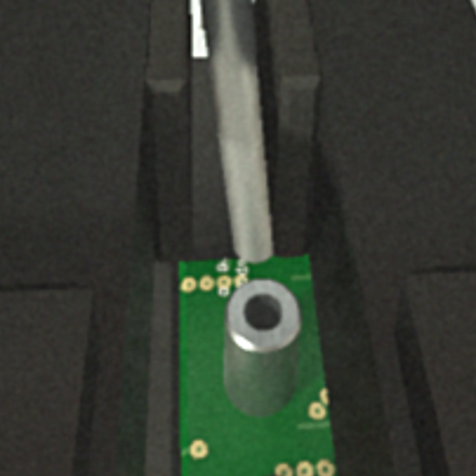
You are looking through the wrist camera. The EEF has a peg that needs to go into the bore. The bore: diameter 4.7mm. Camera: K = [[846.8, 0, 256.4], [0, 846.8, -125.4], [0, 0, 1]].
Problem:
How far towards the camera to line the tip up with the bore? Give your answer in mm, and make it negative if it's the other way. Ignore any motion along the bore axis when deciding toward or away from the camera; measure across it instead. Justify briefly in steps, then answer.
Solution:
Tip at [255, 242], bore at [263, 312]
Gap along the axis ≈ 16.9 mm
Pushed straight in, it lands at [251, 336]
Its miss has a component of 25.1 px closer to the camera
Scale that way ≈ 8.31 px/mm
Offset = 25.1 / 8.31 = 3.0 mm
So: -3.0
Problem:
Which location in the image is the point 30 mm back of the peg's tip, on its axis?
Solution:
[228, 25]
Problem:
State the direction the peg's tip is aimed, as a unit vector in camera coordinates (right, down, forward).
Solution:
[0.08, 0.85, 0.52]
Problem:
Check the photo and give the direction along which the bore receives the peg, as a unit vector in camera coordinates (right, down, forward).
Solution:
[-0.03, 0.86, 0.51]
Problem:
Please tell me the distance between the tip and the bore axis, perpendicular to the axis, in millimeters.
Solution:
3.2 mm
